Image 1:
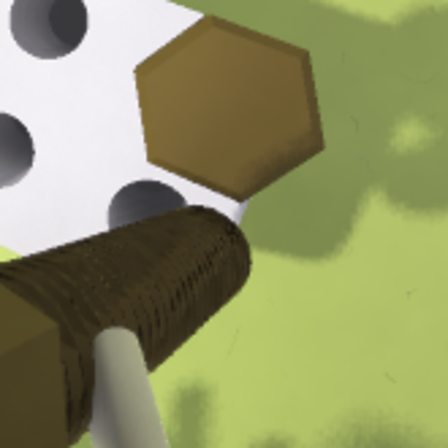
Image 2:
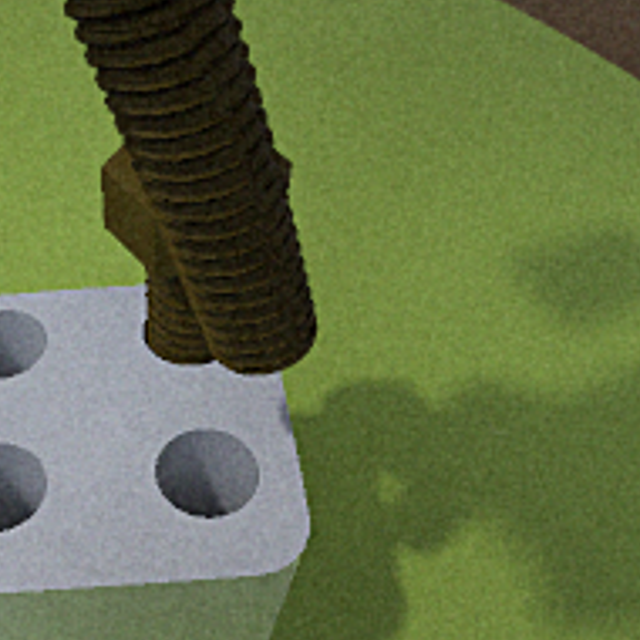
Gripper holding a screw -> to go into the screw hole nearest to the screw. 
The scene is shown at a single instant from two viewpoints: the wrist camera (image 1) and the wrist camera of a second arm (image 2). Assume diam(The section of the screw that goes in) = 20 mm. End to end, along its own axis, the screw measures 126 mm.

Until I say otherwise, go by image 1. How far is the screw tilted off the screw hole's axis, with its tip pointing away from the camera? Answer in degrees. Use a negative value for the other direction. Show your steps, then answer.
Tip at (202, 253)
50 mm back along its center line: (124, 296)
If it were straight, that would be at (223, 364)
The difference has a component of 55.2 px towards the camera
At about 6.82 px/mm, that's 55.2 / 6.82 = 8.1 mm
Its tail end leans asin(8.1 / 50) = 9° that way, so its tip points away from the camera
=> 9
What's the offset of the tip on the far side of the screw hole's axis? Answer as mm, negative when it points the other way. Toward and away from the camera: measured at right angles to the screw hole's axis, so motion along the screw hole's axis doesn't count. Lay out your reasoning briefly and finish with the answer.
Image 1: tip at (202, 253), screw hole at (149, 220)
Image 2: tip at (264, 334), screw hole at (207, 471)
Let g be the gap along the axis, d the offset away from image 1's camera, and s the offset to the right in image 1
s ≈ 11.1 mm
In image 1 it looks 5.2 mm out along the axis: 0.27 g + 0.96 d - 0.1 s = 5.2
In image 2 it looks 25.1 mm out along the axis: 0.53 g - 0.68 d + 0.51 s = 25.1
Solving: g = 33.1 mm, d = -2.8 mm
=> -2.8
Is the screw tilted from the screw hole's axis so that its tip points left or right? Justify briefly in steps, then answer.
Tip at (202, 253)
50 mm back along its center line: (124, 296)
If it were straight, that would be at (223, 364)
The difference has a component of 94.5 px left
At about 7.17 px/mm, that's 94.5 / 7.17 = 13.2 mm
Its tail end leans asin(13.2 / 50) = 15° that way, so its tip points right
=> Right
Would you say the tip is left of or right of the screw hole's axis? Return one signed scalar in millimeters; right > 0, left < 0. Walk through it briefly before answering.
Tip at (202, 253), screw hole at (149, 220)
Gap along the axis ≈ 33.1 mm
Pushed straight in, it lands at (195, 211)
Its miss has a component of 46.0 px right
Scale that way ≈ 4.14 px/mm
Offset = 46.0 / 4.14 = 11.1 mm
=> 11.1
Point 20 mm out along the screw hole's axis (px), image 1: (148, 244)
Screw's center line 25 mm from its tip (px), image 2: (230, 230)
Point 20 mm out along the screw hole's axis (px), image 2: (213, 414)
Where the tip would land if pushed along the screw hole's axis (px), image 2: (245, 440)
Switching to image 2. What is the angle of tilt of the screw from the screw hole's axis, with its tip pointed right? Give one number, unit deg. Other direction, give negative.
18
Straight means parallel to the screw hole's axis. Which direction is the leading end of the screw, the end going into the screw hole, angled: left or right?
right
